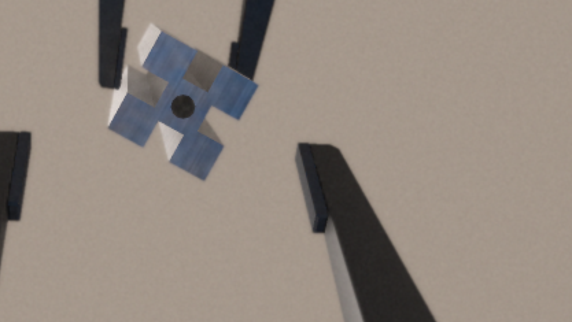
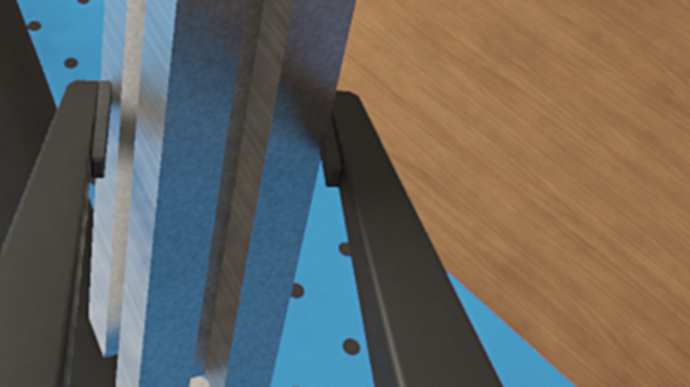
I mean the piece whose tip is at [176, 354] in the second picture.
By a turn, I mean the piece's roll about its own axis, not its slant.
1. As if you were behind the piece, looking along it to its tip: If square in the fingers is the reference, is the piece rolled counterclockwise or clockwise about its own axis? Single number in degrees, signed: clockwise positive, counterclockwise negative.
-21
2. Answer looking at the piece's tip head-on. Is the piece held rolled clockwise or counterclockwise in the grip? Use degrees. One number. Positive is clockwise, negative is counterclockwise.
+21
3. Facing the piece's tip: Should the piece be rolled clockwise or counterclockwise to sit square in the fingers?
Counterclockwise
